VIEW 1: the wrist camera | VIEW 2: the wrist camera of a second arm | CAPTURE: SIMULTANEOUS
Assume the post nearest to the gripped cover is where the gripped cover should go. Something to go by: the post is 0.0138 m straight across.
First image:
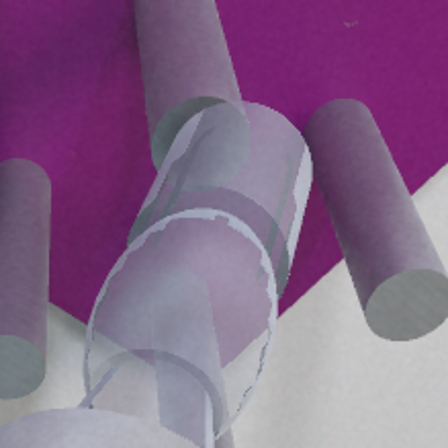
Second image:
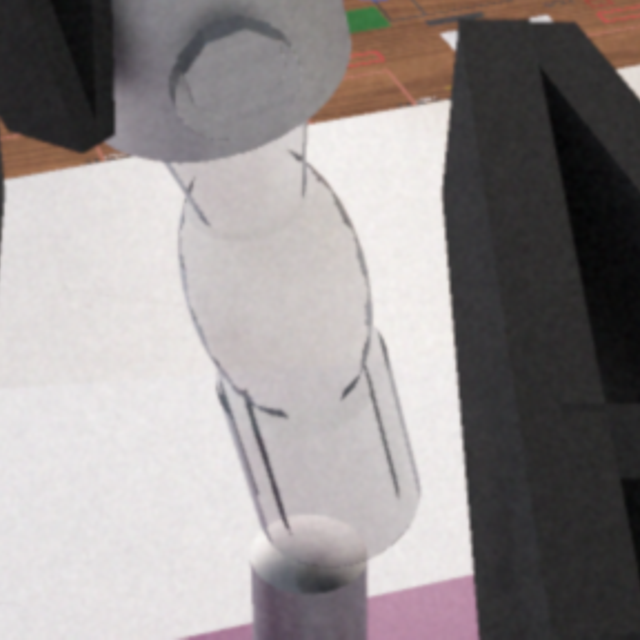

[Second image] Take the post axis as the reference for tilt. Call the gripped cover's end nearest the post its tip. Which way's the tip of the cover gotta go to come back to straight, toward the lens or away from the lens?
Toward

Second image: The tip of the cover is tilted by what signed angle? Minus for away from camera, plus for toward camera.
-13.0°

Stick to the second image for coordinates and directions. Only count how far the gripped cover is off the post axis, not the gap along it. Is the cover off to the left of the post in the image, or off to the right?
It's off to the right.

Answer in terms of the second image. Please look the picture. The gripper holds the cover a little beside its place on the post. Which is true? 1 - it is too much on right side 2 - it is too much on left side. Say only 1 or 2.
1

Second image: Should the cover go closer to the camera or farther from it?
Closer

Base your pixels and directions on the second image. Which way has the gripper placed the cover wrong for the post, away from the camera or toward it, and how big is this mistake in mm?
Away from the camera, 3 mm.

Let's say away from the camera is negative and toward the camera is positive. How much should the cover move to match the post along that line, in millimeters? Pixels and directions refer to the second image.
+3 mm

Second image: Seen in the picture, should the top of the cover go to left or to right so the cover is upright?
right

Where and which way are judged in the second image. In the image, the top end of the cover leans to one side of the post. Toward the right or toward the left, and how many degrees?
Toward the left, 10.3°

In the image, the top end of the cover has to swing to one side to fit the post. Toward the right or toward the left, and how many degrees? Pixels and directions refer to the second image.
Toward the right, 10.3°
